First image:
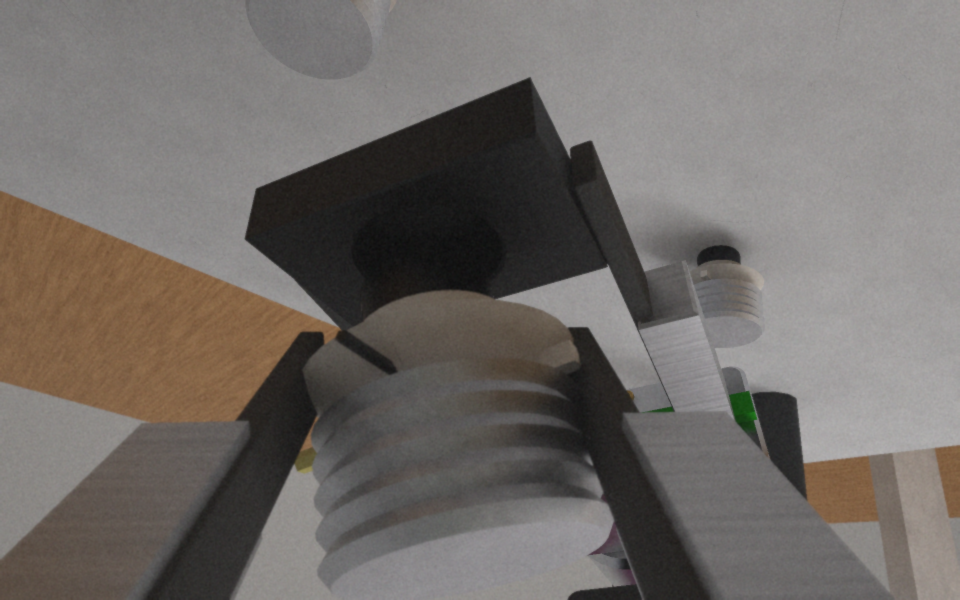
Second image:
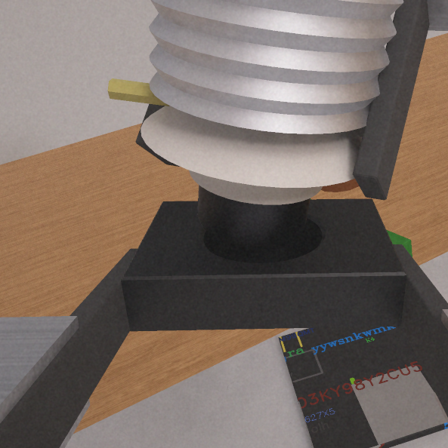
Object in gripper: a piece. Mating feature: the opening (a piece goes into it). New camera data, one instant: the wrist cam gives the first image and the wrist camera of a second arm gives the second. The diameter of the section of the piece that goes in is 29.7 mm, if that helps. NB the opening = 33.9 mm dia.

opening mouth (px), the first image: (429, 256)
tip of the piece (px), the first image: (424, 283)
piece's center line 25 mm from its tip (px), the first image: (440, 379)
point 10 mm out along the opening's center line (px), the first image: (428, 292)
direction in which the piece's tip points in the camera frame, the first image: [-0.18, -0.82, 0.54]
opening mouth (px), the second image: (263, 231)
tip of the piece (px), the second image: (251, 220)
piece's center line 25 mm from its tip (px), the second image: (261, 134)
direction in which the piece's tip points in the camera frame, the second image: [-0.14, 0.86, 0.50]
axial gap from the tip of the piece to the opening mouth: 0.0049 m
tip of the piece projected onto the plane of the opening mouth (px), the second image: (252, 236)
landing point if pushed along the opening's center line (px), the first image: (424, 266)

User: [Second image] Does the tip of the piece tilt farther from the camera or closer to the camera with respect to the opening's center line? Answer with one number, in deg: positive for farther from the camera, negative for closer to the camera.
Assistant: 5

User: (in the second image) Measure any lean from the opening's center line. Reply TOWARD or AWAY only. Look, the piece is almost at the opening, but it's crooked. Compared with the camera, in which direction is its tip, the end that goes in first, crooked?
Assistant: AWAY

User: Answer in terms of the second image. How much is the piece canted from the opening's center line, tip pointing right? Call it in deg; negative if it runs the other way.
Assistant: -8

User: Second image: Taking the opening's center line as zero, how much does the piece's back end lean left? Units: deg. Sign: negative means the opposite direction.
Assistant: -8

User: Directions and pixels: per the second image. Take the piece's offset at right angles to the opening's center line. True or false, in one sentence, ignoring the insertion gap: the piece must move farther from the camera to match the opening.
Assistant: True, it must move farther from the camera.

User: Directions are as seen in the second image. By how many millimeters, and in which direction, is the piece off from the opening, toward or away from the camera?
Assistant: 2.7 mm toward the camera

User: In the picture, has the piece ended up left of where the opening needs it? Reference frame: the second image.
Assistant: Yes

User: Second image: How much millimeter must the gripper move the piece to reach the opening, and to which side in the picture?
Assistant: 3.0 mm to the right

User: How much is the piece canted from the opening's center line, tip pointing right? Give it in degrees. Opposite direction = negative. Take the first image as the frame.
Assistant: -9

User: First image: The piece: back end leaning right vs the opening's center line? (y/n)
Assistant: yes
